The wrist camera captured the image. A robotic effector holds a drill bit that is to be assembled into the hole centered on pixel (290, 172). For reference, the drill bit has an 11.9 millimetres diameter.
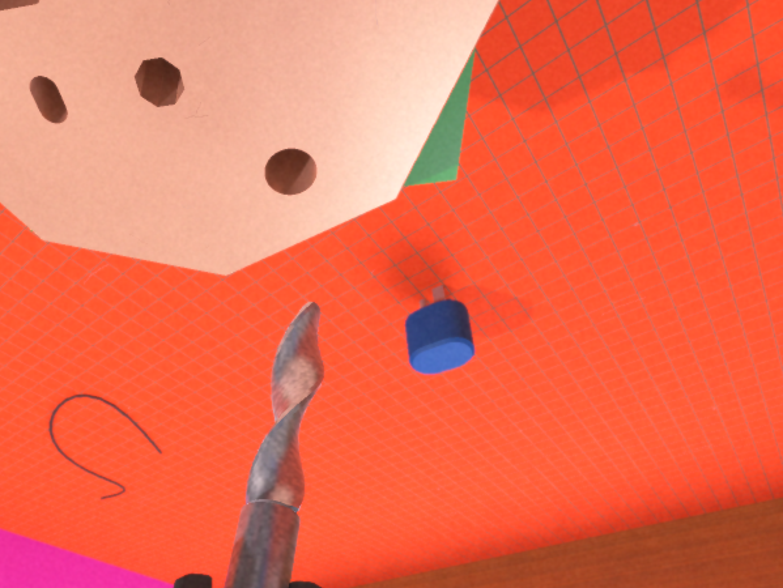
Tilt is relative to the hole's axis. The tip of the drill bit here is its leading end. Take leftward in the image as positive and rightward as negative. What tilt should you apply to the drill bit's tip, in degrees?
9°
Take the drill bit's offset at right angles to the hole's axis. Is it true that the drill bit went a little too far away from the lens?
Yes
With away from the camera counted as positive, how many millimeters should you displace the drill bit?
-15.2 mm
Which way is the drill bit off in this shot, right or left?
It's off to the right.
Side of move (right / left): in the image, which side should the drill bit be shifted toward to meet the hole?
Left
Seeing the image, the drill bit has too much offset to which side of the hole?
The right
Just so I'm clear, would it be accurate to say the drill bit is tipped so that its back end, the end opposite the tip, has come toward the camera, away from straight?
Yes
